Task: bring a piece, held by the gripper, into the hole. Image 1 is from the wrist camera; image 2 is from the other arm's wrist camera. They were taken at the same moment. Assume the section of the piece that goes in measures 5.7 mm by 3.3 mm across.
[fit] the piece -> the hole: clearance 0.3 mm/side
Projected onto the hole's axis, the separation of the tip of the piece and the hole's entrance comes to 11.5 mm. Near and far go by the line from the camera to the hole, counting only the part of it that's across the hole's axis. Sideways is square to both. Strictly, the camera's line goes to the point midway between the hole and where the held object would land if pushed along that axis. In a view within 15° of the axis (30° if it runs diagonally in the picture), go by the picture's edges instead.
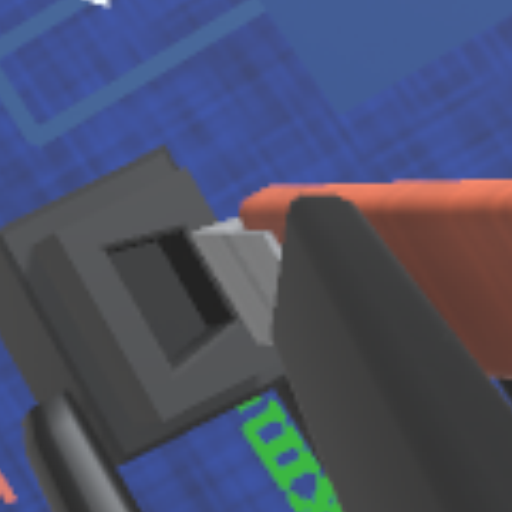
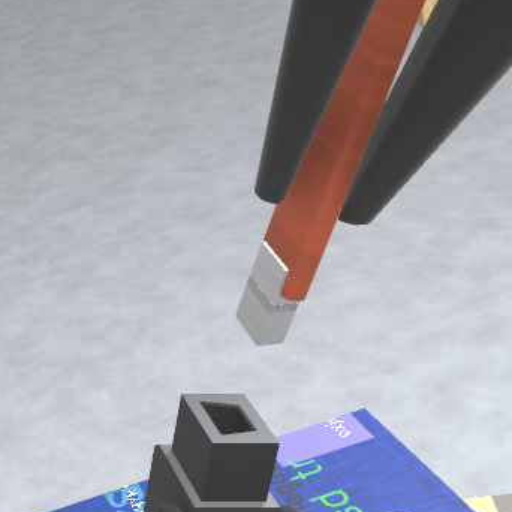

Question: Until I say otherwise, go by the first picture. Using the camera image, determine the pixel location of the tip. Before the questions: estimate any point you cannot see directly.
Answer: (250, 270)
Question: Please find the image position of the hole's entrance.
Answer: (174, 292)
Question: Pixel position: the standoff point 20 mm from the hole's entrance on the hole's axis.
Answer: (262, 264)
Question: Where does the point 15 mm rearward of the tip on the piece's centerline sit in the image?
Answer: (374, 275)
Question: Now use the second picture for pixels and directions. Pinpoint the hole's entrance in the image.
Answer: (228, 417)
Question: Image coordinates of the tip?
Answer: (259, 331)
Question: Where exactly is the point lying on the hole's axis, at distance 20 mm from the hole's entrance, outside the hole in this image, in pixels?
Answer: (260, 261)
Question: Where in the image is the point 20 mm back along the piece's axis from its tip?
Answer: (320, 173)
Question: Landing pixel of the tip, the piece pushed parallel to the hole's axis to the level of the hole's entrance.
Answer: (241, 419)
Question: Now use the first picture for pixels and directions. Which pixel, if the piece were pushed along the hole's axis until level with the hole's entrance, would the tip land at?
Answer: (201, 286)
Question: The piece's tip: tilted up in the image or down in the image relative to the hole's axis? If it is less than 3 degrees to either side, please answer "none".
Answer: up
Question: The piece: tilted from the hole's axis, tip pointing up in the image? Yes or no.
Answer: yes
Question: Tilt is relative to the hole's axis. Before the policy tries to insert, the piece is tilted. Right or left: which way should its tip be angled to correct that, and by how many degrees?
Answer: Right, 7.2 degrees
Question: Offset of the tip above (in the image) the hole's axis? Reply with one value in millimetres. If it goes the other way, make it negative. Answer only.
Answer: 0
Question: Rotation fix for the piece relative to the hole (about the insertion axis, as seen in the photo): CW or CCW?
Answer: CW
